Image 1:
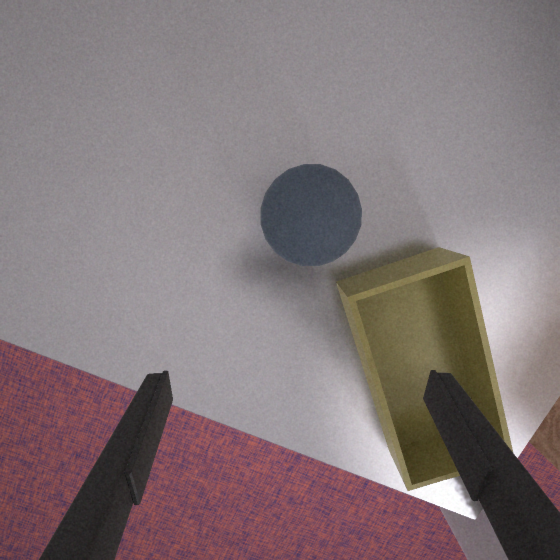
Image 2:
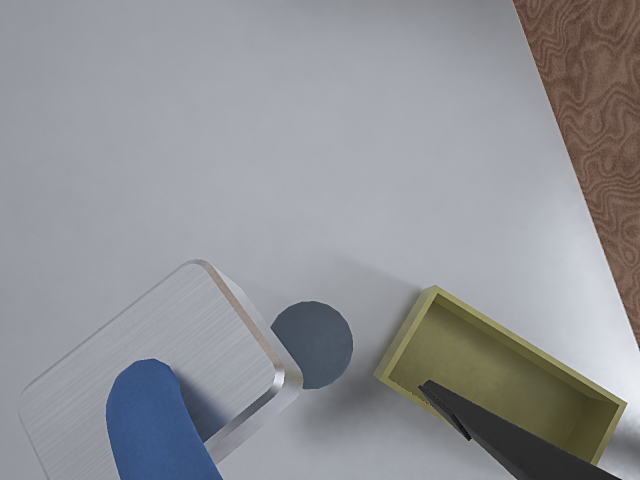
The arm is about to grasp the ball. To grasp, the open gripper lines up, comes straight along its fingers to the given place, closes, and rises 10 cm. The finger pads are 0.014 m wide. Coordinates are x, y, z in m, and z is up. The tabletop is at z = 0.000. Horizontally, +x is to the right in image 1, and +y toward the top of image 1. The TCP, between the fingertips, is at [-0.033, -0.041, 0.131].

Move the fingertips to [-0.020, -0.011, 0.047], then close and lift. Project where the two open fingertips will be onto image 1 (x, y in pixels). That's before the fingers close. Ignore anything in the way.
[231, 259] and [391, 259]

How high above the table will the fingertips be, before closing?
0.047 m

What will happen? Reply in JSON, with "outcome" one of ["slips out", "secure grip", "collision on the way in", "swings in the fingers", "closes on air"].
{"outcome": "slips out"}

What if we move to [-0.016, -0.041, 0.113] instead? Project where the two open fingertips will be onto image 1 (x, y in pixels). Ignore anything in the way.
[225, 361] and [448, 361]

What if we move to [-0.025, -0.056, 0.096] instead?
[212, 376] and [408, 376]

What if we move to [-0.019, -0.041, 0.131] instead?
[211, 384] and [464, 383]

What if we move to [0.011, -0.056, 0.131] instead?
[297, 422] and [541, 421]

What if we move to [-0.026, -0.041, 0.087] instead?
[211, 336] and [400, 336]

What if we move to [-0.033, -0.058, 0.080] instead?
[201, 364] and [380, 364]

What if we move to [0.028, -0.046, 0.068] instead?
[322, 331] and [490, 331]

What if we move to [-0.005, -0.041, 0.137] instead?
[250, 393] and [515, 392]
